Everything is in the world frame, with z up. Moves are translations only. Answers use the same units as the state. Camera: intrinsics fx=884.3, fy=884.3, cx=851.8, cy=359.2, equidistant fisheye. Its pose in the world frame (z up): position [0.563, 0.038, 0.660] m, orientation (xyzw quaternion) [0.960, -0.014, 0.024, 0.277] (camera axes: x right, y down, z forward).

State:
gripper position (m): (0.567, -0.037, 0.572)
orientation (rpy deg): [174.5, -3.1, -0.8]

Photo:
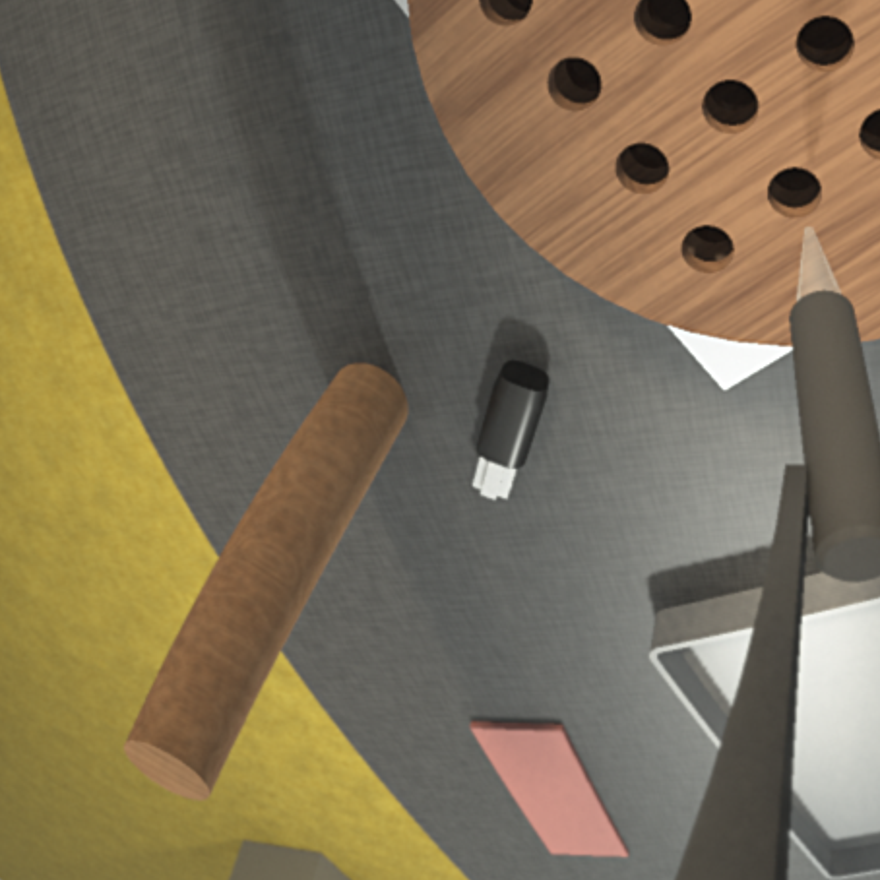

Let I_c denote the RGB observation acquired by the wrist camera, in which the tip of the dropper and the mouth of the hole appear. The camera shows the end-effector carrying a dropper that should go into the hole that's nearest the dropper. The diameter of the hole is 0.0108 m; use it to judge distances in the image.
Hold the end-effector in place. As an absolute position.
(0.567, -0.037, 0.572)

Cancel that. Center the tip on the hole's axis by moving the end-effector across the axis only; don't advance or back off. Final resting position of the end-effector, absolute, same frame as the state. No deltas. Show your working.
Now at (0.567, -0.037, 0.572)
Move by (-0.003, 0.004, 0.000)
x: 0.567 - 0.003 = 0.564
y: -0.037 + 0.004 = -0.033
z: 0.572 + 0.000 = 0.572
Answer: (0.564, -0.033, 0.572)
